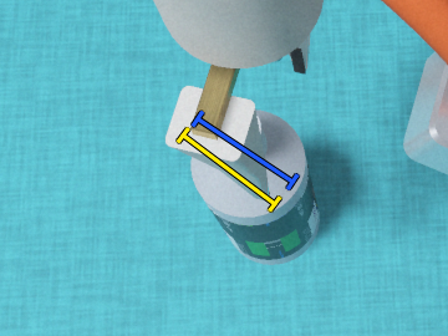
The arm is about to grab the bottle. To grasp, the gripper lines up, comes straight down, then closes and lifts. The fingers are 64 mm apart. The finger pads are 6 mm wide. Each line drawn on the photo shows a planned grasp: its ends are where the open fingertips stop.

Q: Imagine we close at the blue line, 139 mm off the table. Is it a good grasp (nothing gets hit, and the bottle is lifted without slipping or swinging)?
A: Yes.
